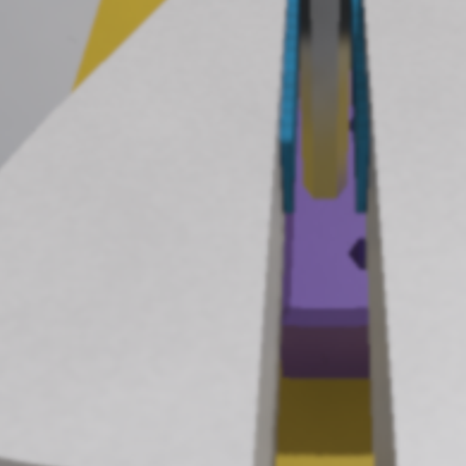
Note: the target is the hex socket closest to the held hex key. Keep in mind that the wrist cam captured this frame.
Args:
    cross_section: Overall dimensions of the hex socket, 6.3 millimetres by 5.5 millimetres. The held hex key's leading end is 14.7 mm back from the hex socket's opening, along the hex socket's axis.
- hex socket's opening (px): [370, 253]
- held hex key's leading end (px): [324, 186]
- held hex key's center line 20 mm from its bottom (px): [324, 81]
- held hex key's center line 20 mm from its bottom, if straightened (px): [322, 85]
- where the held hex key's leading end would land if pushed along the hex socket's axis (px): [326, 245]

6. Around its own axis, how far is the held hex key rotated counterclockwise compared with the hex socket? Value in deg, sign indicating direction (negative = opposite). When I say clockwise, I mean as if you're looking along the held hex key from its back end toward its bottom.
1

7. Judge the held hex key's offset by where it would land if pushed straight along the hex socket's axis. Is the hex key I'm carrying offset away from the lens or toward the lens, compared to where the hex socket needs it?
It's offset away from the lens.

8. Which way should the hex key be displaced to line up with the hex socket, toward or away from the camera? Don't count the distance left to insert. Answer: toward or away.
toward

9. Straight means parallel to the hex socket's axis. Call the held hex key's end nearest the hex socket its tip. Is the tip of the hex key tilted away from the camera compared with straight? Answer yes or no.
no

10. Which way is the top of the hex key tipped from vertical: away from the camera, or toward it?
away
